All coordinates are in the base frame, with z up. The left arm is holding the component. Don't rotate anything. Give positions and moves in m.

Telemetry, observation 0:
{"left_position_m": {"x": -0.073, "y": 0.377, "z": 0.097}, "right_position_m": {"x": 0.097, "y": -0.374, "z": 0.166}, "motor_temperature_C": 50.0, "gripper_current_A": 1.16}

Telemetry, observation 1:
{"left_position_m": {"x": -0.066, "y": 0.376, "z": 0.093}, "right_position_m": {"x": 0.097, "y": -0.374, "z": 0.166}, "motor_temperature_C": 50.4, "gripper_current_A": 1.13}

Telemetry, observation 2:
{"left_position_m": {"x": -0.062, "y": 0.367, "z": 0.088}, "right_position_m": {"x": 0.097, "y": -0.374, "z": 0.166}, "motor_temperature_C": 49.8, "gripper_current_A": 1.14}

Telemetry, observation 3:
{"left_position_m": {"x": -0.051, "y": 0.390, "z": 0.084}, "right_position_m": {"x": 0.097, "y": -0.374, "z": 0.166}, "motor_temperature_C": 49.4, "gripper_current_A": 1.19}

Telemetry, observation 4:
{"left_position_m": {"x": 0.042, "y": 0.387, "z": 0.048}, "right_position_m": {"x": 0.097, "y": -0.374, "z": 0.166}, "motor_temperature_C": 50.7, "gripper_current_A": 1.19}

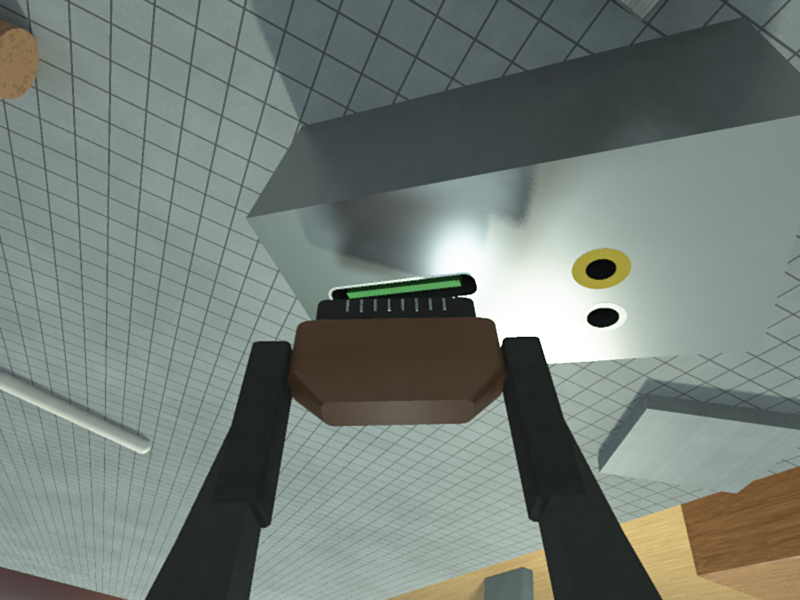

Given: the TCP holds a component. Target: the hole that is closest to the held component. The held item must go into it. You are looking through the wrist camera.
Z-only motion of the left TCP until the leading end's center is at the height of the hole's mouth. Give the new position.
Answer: {"x": 0.042, "y": 0.387, "z": 0.042}
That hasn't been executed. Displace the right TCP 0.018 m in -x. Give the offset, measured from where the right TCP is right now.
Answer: {"x": -0.018, "y": 0.000, "z": 0.000}
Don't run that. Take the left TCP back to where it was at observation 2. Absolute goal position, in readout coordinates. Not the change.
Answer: {"x": -0.062, "y": 0.367, "z": 0.088}
